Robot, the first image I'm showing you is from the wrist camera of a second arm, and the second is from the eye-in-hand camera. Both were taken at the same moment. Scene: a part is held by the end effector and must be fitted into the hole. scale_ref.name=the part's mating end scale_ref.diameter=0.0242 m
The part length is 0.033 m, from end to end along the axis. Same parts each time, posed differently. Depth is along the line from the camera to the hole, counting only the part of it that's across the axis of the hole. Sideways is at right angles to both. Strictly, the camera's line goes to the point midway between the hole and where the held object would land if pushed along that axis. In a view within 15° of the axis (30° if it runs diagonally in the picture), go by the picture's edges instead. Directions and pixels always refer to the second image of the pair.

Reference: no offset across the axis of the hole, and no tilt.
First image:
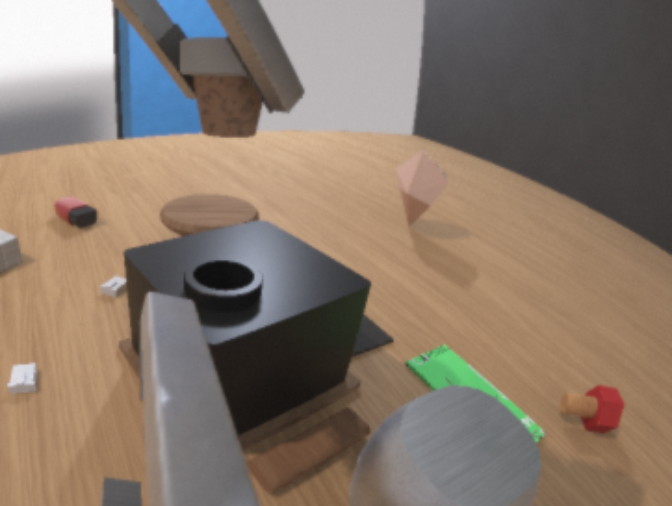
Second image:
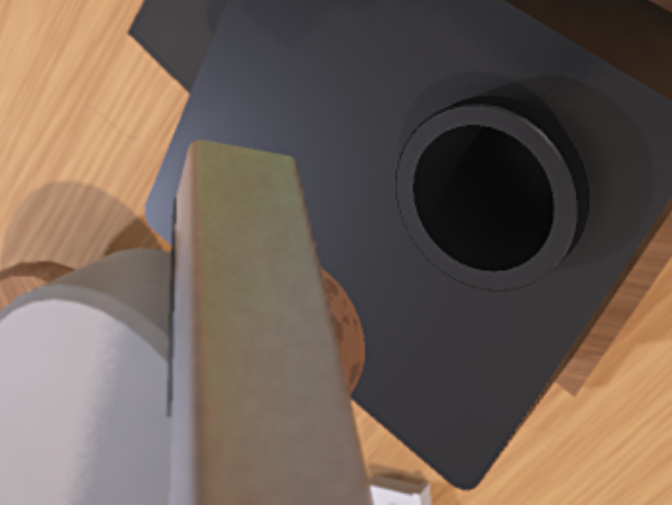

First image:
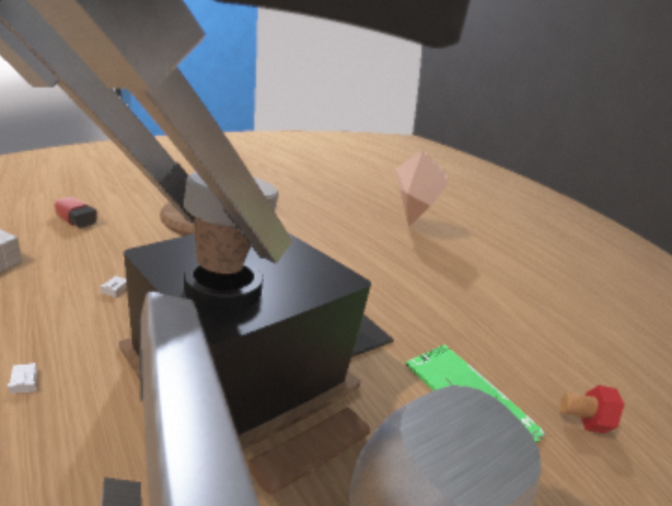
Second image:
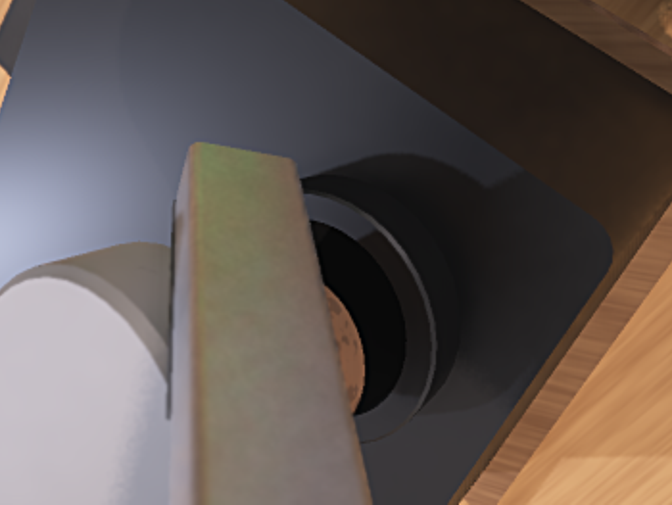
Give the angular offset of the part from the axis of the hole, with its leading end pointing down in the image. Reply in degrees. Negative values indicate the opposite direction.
7.7
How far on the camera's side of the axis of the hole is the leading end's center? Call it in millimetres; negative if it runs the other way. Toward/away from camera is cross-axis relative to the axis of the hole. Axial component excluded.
0.1
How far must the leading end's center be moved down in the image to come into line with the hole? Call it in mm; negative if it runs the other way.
-2.0
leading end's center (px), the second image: (298, 351)

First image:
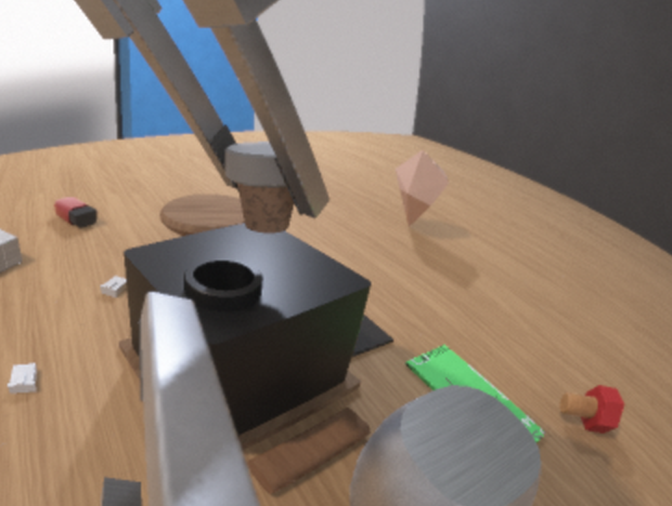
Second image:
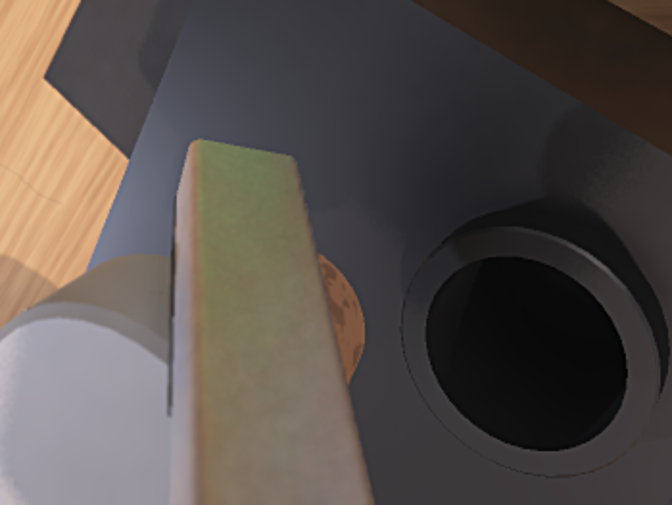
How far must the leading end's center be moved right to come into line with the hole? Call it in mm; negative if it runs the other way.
22.4
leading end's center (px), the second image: (293, 314)
